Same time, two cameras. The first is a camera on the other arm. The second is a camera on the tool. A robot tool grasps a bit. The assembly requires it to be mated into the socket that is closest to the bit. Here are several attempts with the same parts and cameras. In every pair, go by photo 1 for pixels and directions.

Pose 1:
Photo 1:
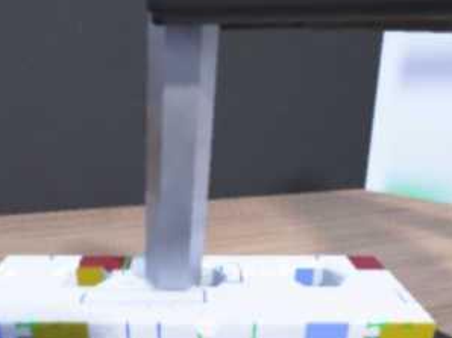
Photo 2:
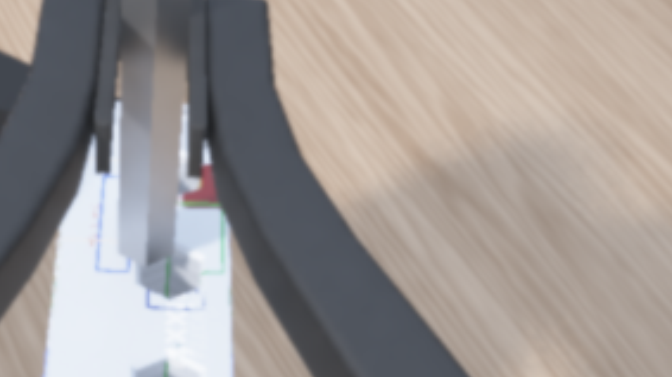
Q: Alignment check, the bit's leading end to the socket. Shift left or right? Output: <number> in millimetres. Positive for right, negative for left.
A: 4.5
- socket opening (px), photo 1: (199, 274)
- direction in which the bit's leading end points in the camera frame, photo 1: [-0.05, 0.91, 0.42]

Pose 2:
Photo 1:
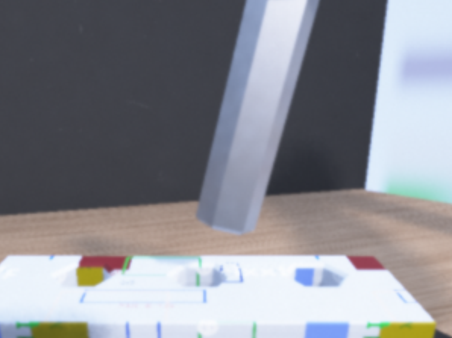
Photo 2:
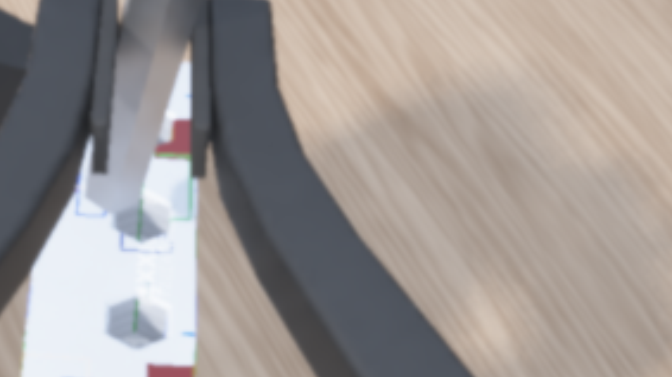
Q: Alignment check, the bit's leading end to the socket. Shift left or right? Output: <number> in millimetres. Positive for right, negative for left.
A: -3.9
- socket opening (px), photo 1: (199, 274)
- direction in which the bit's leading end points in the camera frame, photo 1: [-0.22, 0.92, 0.32]

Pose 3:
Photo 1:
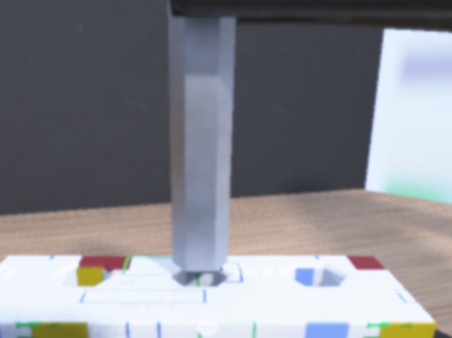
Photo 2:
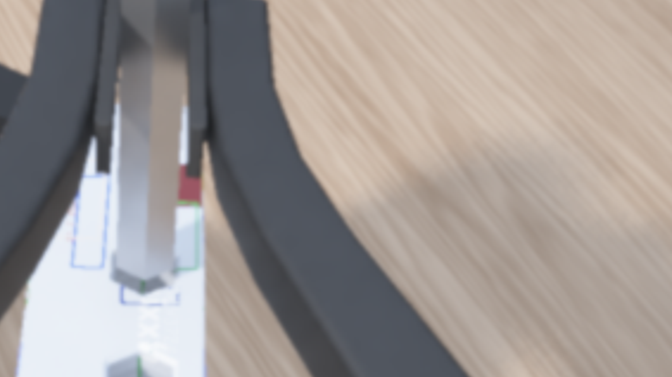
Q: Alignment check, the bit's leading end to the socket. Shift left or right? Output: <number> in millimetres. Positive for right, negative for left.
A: 0.0
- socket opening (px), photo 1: (199, 274)
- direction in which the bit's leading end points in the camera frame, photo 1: [0.00, 0.91, 0.42]
